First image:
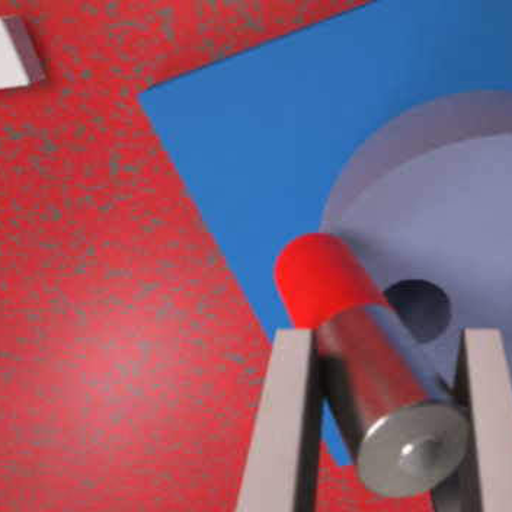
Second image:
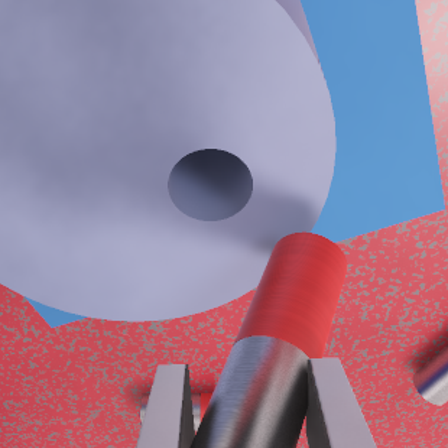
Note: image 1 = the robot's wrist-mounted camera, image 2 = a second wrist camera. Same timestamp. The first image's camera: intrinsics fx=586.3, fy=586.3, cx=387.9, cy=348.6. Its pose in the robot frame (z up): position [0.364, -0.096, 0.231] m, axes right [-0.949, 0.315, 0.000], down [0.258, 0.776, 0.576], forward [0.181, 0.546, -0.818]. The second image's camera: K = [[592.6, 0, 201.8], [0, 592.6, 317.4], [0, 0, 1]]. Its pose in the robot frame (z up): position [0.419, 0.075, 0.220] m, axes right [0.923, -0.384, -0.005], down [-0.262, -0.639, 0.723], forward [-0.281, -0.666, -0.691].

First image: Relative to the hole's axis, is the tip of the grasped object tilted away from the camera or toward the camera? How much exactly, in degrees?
Away, 2°
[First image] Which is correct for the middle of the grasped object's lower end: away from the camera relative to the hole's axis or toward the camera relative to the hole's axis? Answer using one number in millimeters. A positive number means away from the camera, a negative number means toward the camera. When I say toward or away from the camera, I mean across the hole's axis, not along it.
-17.3
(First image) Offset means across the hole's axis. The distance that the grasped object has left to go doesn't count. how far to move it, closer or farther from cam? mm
farther, 17.3 mm
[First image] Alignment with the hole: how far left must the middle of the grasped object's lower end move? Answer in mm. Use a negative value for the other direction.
-27.3
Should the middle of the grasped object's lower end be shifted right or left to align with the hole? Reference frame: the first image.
Right
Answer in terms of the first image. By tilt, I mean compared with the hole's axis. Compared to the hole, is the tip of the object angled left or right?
Left.
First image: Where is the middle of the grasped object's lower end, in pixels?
(314, 270)
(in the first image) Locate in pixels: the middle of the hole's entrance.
(413, 313)
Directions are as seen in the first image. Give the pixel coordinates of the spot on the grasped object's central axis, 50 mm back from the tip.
(378, 382)
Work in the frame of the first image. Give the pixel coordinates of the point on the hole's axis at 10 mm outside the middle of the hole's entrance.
(414, 332)
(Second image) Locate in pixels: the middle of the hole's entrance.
(210, 186)
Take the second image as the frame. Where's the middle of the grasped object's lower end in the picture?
(309, 261)
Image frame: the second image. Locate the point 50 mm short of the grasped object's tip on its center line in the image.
(258, 407)
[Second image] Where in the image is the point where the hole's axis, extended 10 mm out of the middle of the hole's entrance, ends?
(210, 209)
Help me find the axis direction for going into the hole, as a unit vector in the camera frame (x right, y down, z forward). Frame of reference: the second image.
[0.00, -0.72, 0.69]
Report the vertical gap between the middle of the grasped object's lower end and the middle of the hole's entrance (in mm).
10.2 mm
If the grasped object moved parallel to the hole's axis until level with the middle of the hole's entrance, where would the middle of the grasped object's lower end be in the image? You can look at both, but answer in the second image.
(305, 238)
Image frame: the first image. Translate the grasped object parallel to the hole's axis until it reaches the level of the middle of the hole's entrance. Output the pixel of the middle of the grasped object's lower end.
(318, 253)
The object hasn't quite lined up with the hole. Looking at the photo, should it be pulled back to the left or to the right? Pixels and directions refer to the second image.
It should be pulled back to the left.
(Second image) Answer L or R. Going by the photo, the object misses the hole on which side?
R
